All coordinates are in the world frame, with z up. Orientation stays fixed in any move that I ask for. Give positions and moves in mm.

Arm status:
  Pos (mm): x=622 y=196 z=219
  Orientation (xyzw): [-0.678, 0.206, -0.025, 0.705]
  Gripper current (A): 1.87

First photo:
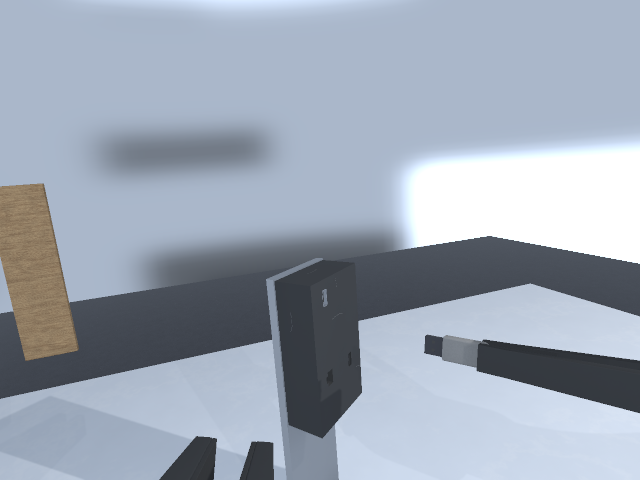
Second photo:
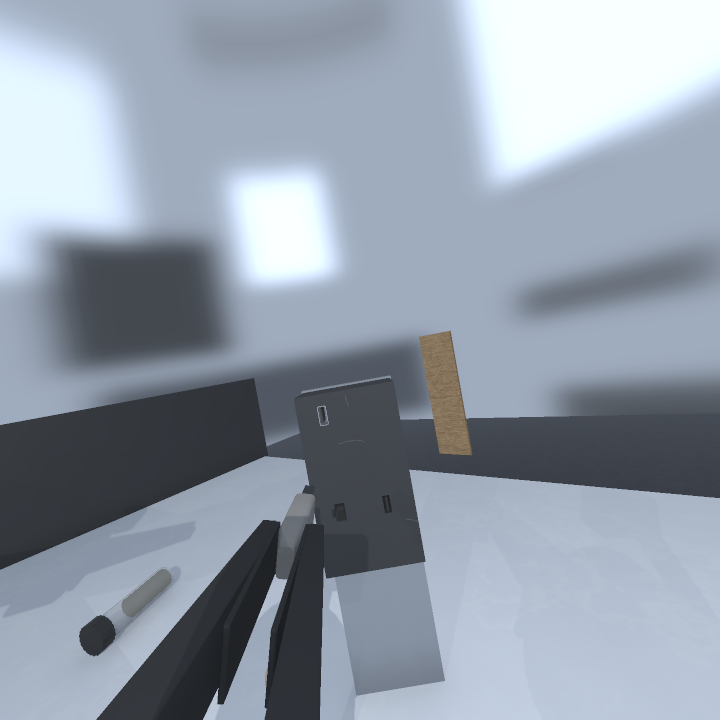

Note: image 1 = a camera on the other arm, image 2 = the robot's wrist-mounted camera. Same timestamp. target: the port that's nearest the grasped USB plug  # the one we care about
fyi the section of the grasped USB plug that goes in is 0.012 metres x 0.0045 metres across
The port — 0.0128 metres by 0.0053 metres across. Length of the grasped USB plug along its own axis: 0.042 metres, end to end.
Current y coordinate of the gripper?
196 mm

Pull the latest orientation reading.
[-0.678, 0.206, -0.025, 0.705]

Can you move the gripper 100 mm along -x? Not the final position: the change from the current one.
x=-100 y=0 z=0
